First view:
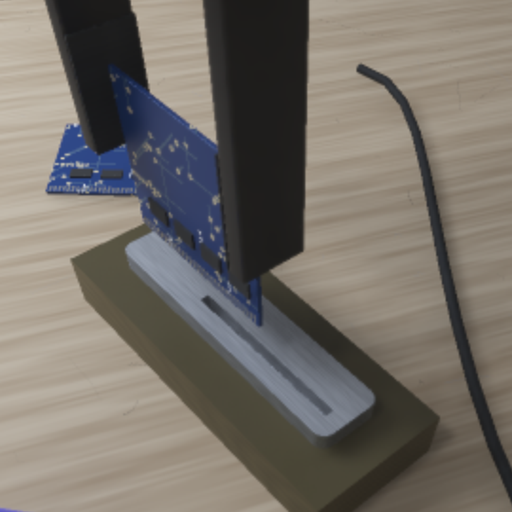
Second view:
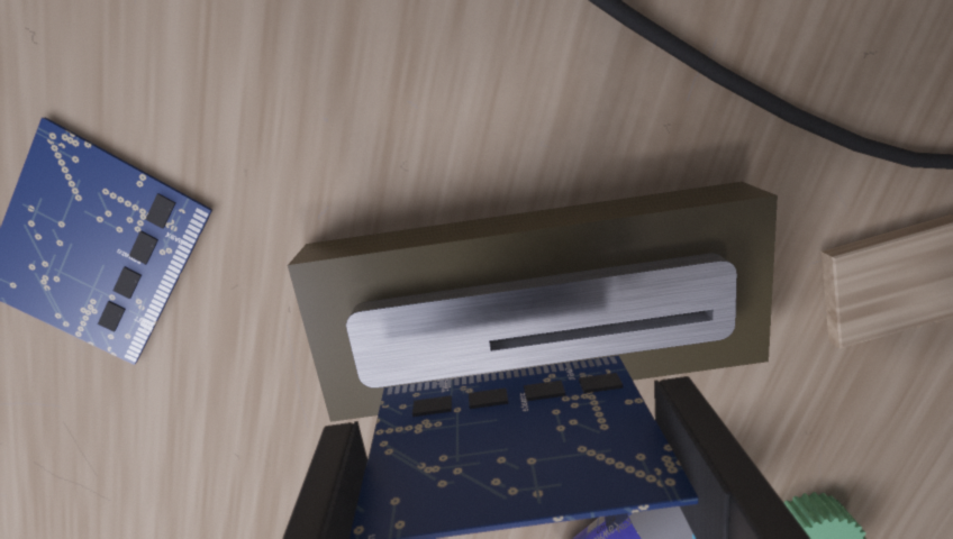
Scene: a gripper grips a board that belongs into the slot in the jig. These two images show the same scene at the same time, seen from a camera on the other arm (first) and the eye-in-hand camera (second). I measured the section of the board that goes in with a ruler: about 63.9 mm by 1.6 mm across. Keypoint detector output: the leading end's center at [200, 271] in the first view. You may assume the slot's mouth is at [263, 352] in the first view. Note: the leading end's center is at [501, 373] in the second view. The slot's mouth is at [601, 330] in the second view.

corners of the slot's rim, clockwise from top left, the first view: [200, 299], [208, 295], [333, 410], [325, 416]
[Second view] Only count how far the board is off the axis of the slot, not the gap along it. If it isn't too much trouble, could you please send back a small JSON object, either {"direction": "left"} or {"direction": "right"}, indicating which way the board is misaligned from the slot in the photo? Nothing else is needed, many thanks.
{"direction": "left"}
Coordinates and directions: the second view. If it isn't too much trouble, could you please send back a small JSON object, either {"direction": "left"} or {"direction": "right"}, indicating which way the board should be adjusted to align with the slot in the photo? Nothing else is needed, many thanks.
{"direction": "right"}
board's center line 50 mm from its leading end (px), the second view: [521, 514]
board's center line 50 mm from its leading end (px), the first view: [178, 124]
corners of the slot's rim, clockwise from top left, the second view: [488, 340], [713, 309], [713, 320], [490, 351]
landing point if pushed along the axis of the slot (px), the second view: [497, 348]
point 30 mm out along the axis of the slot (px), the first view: [259, 283]
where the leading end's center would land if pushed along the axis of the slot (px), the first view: [205, 302]
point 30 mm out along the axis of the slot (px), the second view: [631, 386]
